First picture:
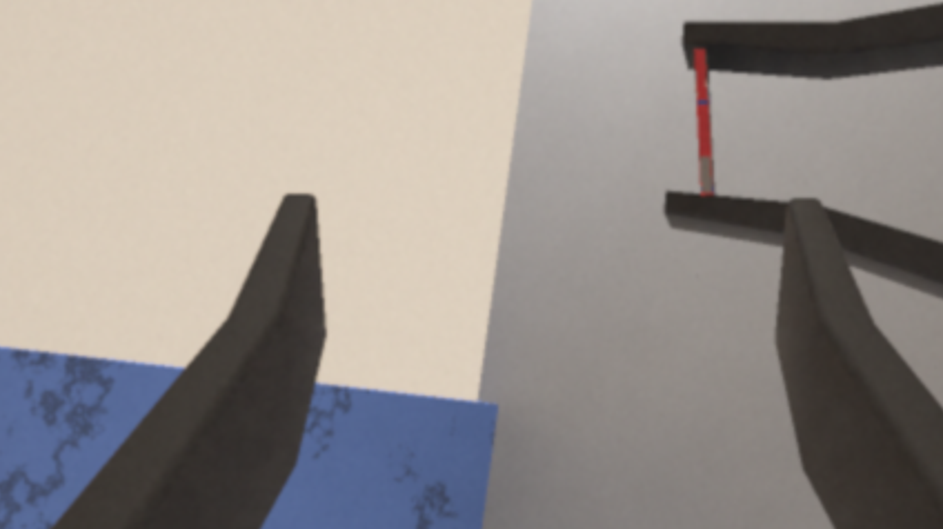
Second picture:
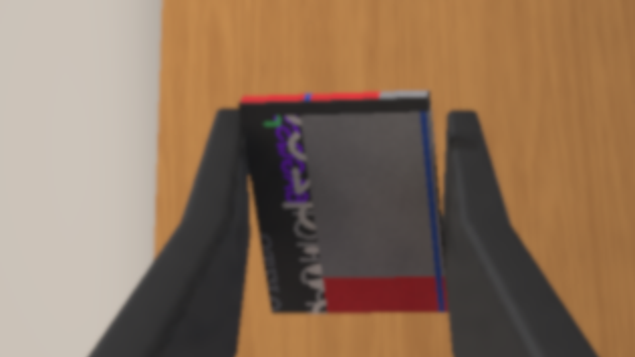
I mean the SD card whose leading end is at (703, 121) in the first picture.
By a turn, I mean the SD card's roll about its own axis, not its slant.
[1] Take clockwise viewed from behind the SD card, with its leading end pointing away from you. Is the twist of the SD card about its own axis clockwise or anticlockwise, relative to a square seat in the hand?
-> clockwise
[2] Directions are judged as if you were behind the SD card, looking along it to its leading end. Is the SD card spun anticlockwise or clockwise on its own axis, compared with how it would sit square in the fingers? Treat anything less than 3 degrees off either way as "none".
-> clockwise
